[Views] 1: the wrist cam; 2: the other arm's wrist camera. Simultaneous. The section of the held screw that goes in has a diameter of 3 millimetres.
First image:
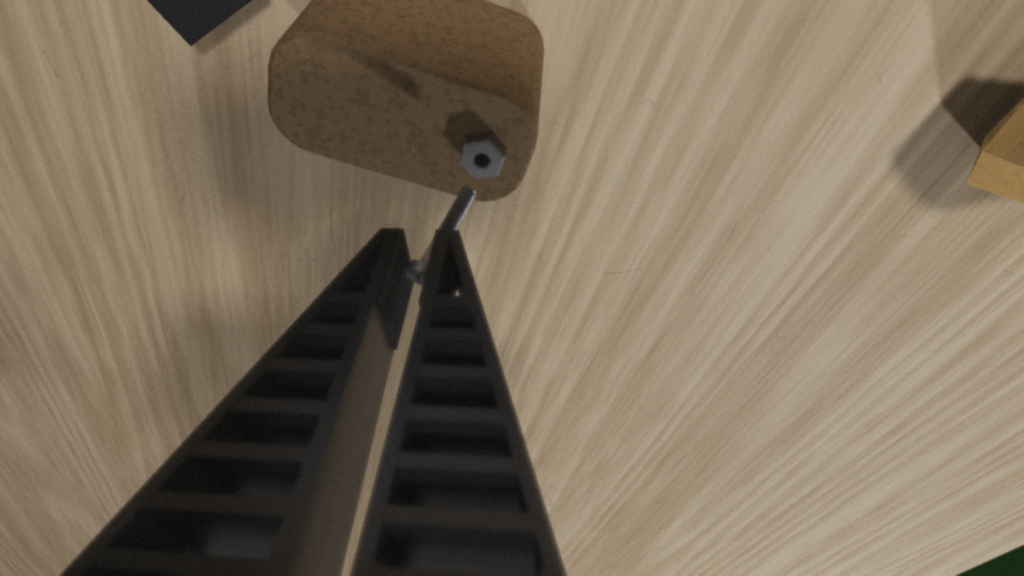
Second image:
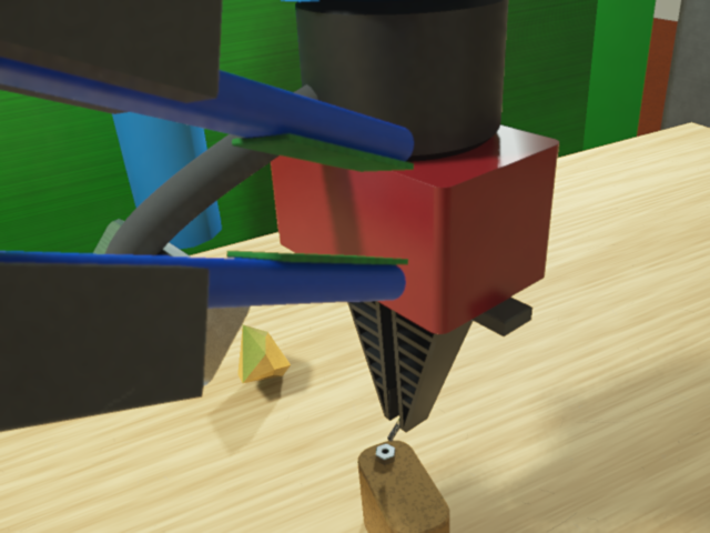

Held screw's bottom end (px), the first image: [469, 190]
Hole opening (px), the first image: [481, 161]
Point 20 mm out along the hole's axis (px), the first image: [469, 224]
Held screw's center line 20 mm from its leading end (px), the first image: [421, 274]
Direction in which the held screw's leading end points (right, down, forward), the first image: [0.40, -0.82, 0.42]
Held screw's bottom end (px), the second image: [389, 438]
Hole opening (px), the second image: [385, 451]
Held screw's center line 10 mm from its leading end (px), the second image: [398, 424]
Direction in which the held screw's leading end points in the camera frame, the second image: [-0.36, 0.76, 0.54]
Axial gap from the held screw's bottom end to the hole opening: 7.6 mm
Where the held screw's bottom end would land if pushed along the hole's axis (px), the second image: [390, 451]
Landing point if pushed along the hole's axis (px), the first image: [473, 168]

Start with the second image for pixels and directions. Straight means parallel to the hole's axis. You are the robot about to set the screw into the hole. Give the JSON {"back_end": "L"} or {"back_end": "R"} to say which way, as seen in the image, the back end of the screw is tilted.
{"back_end": "R"}

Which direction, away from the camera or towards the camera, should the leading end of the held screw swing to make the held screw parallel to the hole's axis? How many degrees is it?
Towards, 6°

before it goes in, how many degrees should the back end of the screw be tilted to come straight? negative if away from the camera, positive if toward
-6°

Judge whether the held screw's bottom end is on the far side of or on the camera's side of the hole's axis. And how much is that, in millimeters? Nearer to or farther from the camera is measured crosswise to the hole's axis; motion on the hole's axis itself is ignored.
Camera's side, 0.2 mm

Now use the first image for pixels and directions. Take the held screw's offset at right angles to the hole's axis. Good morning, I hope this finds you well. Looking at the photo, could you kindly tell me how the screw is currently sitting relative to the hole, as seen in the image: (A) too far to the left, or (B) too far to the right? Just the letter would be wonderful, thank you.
A

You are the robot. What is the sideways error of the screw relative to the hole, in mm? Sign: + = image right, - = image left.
-1.2 mm
